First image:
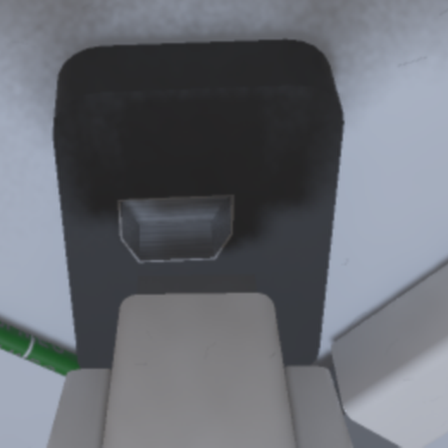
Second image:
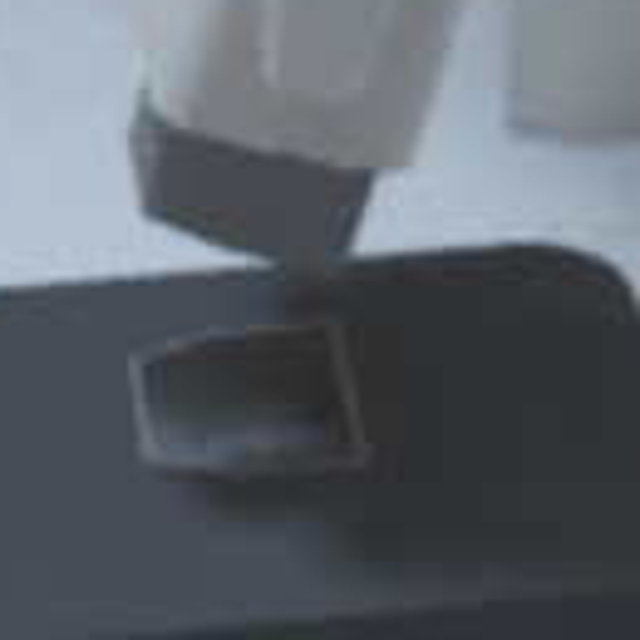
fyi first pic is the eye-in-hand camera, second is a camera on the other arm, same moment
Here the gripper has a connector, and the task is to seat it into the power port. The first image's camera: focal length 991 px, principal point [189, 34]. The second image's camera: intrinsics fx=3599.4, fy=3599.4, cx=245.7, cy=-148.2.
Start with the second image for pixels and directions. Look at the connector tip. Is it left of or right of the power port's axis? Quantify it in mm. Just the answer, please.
0 mm

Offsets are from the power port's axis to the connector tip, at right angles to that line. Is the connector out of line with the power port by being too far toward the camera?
Yes

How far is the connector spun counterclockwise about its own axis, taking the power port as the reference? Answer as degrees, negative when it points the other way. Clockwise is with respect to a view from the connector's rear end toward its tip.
0

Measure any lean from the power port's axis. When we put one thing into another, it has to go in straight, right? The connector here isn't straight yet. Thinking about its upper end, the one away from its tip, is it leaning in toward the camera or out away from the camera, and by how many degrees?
Out away from the camera, 4 degrees.

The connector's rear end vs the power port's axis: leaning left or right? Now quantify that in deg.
Right, 19°
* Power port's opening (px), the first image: [176, 229]
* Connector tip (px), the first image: [197, 314]
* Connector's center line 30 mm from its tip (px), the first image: [198, 439]
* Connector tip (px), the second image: [230, 199]
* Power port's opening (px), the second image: [245, 400]
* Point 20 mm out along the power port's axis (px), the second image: [233, 158]
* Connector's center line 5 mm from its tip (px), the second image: [249, 136]
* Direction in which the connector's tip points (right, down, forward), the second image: [-0.28, 0.91, 0.30]
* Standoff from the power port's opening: 18 mm
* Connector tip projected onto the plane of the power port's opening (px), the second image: [240, 419]
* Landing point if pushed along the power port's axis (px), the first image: [191, 231]

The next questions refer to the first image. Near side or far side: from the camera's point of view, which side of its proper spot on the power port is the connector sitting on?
Far side

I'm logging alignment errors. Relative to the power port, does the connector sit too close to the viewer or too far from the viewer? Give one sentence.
It sits too far from the viewer.

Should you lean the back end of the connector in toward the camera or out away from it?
away

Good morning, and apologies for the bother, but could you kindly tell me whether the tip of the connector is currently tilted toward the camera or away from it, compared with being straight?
Away
